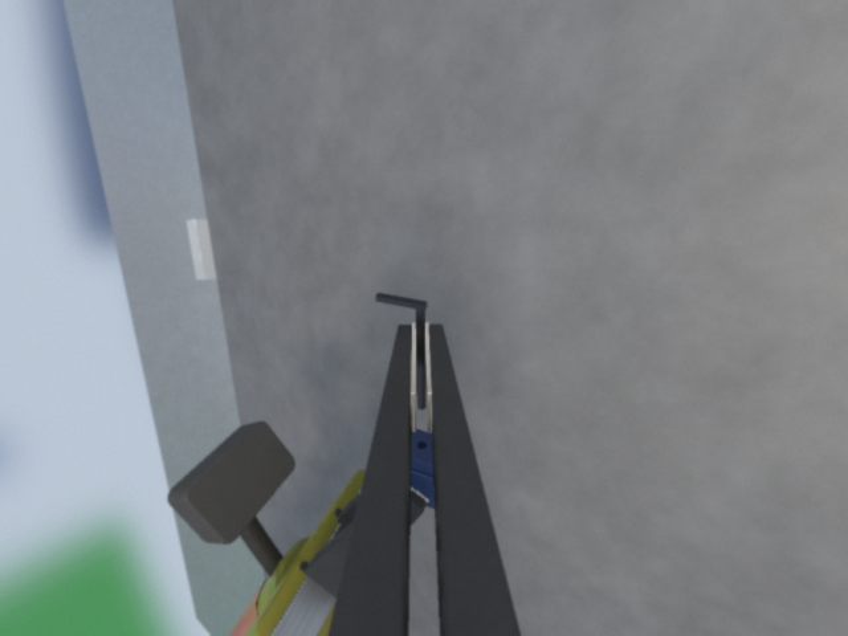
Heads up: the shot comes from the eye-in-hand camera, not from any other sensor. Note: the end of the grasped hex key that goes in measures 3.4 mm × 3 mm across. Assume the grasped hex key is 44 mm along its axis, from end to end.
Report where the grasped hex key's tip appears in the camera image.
(421, 407)

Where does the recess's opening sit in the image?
(421, 445)

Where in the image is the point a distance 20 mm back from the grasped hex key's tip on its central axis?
(421, 363)

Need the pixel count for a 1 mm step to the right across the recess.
2.6

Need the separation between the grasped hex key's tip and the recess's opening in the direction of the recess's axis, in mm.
19.9 mm

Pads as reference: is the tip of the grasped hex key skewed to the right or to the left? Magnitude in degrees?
0°

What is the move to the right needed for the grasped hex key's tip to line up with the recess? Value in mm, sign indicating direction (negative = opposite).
-0.1

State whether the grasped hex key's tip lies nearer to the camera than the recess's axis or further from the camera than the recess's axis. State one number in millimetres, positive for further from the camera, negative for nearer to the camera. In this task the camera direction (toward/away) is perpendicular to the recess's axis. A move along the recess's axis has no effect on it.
0.1

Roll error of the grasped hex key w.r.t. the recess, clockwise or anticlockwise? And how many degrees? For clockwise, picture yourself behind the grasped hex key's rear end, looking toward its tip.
Hard to tell from this view: somewhere between 15° clockwise and 30° anticlockwise. A closer look or another angle would help.
